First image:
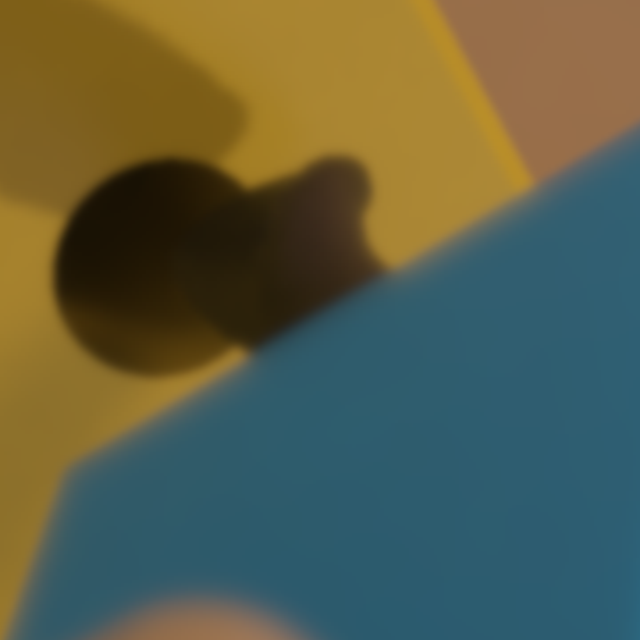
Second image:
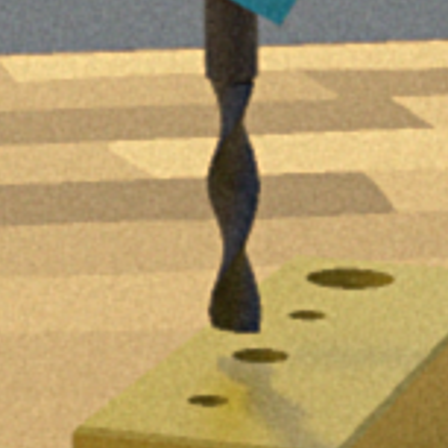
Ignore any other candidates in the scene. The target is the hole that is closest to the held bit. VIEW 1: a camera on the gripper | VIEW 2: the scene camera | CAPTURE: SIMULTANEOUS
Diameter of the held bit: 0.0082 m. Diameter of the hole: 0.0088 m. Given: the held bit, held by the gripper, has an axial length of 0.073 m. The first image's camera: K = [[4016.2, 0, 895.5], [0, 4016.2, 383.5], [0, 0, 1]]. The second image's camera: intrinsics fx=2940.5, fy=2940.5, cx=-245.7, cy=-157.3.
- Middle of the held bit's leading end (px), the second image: (235, 328)

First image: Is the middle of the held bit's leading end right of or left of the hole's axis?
Right

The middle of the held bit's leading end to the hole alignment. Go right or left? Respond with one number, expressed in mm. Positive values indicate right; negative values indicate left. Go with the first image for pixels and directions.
-3.1
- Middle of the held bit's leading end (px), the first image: (272, 230)

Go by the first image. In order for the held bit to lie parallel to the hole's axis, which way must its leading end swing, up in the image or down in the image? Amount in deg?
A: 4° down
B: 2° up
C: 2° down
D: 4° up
D
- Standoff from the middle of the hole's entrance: 4.1 mm
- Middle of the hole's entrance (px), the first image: (165, 268)
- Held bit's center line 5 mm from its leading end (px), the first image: (302, 258)

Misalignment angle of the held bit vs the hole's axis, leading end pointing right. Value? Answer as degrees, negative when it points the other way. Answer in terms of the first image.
+4

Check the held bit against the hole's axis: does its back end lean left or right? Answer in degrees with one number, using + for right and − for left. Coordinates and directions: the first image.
-4
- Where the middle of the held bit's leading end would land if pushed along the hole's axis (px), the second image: (235, 354)
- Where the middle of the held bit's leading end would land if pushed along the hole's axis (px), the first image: (240, 201)
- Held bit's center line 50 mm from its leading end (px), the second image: (230, 17)
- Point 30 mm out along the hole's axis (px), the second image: (258, 165)
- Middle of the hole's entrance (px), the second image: (260, 355)

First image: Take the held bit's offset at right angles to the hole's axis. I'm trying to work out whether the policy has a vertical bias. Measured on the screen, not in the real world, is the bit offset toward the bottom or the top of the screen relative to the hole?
Top
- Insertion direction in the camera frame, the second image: [0.03, 1.00, 0.09]
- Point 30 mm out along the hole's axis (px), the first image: (418, 531)
